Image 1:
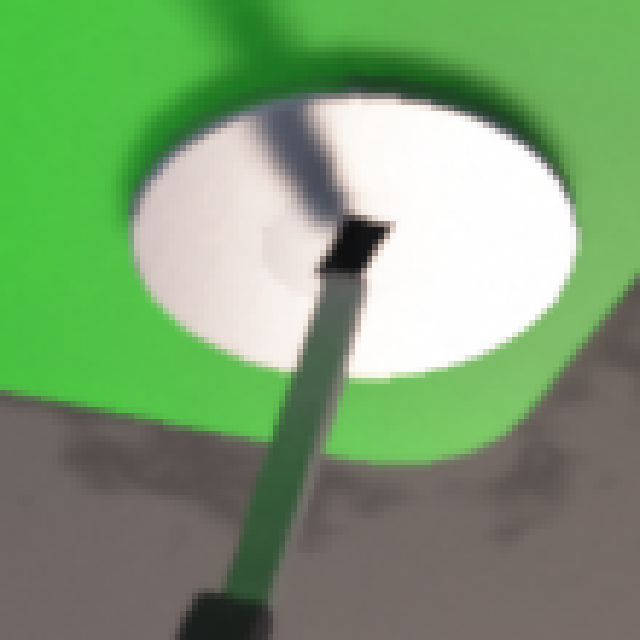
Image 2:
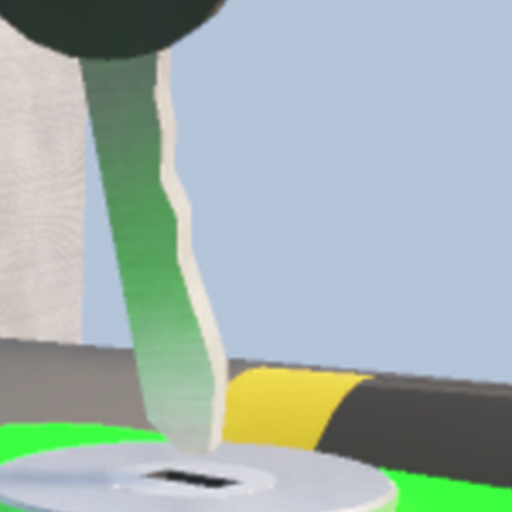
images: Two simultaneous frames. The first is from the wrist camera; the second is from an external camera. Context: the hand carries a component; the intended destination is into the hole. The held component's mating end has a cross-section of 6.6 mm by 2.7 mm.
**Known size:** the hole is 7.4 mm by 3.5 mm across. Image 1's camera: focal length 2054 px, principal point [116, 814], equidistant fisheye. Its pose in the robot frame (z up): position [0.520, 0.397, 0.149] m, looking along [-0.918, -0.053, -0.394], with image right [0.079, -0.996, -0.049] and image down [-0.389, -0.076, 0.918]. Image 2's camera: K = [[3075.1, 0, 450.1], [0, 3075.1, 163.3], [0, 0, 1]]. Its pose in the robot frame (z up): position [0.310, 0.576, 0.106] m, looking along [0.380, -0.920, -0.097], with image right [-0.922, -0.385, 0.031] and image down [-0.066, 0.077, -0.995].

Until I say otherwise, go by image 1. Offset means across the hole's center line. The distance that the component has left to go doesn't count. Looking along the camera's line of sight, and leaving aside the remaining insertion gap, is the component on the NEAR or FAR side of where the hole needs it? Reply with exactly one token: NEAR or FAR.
FAR

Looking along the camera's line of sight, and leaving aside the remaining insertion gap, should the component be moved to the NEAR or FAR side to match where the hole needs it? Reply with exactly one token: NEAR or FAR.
NEAR

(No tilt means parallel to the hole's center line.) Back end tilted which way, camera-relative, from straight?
Toward the camera.

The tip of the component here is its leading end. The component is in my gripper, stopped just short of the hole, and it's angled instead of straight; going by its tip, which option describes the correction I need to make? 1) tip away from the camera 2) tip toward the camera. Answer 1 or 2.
2

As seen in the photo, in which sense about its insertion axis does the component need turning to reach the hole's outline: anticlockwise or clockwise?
clockwise

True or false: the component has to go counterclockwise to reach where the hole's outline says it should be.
False.

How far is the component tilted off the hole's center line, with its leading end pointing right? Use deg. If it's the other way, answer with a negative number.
12.5

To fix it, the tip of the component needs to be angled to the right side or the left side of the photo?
It needs to be angled to the left side.

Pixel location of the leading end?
[348, 285]

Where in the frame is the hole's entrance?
[353, 249]

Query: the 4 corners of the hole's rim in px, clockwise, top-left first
[348, 210], [397, 222], [358, 285], [310, 274]

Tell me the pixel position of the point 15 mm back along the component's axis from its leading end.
[299, 446]

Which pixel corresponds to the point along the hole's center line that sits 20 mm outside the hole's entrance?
[357, 497]

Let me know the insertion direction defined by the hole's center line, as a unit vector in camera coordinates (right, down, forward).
[0.05, -0.92, 0.39]

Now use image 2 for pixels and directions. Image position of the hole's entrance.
[190, 479]

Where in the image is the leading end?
[202, 448]

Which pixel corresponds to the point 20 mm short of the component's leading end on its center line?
[154, 190]

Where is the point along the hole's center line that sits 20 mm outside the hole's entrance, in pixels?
[197, 209]

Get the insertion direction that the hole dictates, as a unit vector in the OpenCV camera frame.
[-0.03, 0.99, 0.10]

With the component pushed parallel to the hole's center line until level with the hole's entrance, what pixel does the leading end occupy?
[201, 481]

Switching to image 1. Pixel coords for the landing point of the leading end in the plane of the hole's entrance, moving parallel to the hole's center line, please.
[348, 257]
